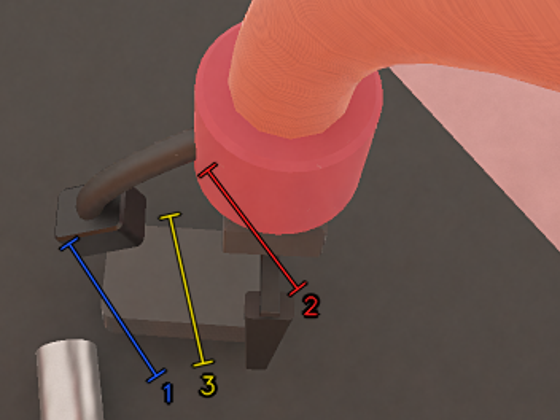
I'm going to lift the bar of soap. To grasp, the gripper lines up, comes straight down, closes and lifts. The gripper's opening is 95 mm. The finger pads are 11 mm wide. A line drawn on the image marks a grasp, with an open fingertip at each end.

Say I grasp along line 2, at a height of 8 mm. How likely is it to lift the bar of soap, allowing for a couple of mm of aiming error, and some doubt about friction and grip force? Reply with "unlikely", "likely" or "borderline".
unlikely
